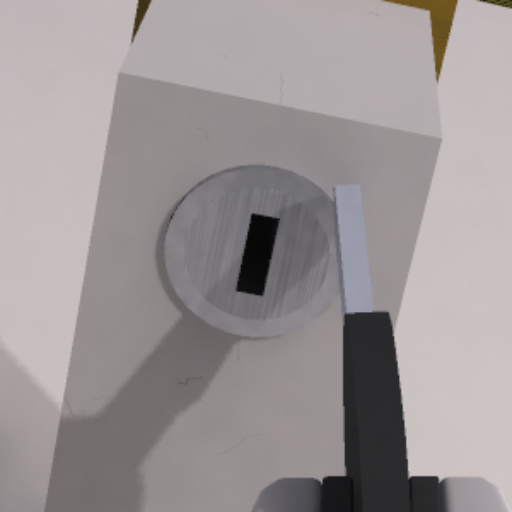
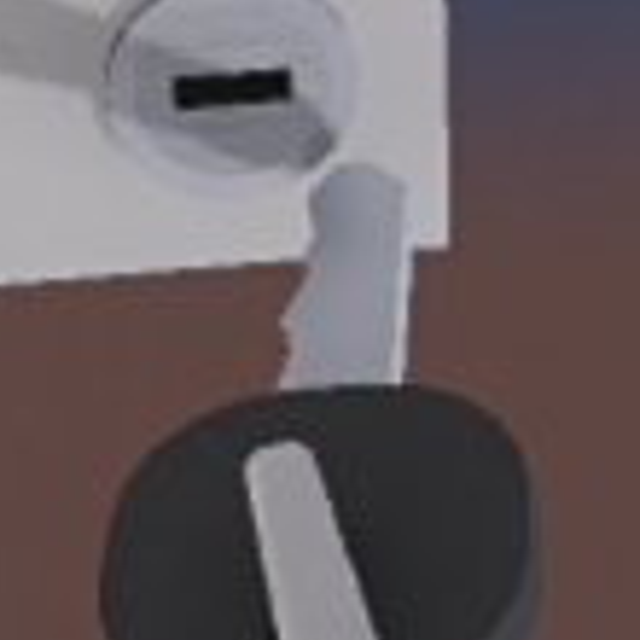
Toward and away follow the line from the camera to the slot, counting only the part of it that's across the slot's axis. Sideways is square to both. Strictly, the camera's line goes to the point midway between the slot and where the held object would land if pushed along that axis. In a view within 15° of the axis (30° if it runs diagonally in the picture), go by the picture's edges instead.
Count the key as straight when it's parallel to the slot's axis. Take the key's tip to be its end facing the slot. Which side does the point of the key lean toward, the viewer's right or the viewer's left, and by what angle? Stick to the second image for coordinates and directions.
The viewer's right, 16°
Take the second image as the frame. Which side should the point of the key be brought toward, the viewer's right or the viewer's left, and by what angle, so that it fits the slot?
The viewer's left, 16°
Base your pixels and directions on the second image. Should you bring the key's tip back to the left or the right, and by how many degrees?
The left, 16°
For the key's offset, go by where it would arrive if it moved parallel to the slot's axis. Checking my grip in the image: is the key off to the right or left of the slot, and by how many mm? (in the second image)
Right, 6.2 mm
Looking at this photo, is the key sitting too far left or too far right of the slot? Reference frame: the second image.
It's sitting too far right.
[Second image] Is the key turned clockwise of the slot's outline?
No.
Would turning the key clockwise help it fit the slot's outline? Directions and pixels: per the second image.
Yes.
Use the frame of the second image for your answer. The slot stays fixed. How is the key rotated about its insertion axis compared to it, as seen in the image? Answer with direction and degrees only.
counterclockwise 12 degrees
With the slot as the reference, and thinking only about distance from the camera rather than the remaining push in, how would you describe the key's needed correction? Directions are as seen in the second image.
Closer to the camera
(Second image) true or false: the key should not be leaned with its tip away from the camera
false
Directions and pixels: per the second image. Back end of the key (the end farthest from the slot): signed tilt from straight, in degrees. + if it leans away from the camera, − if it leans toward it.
4°
